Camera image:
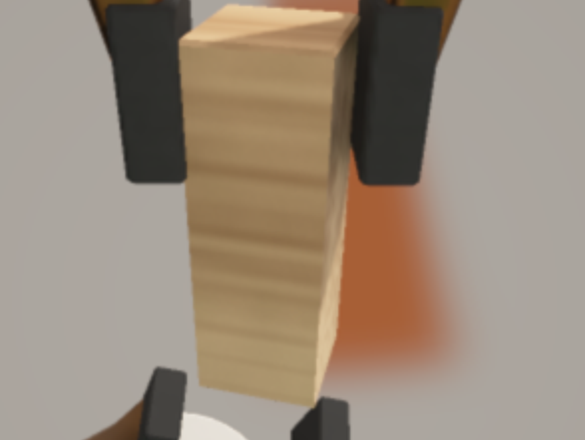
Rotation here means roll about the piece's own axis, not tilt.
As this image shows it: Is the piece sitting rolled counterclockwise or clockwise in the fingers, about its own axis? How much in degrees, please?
Clockwise, 15°
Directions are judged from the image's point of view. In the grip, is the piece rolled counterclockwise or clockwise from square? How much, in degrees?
Clockwise, 15°
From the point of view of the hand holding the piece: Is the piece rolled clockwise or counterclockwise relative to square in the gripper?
Clockwise
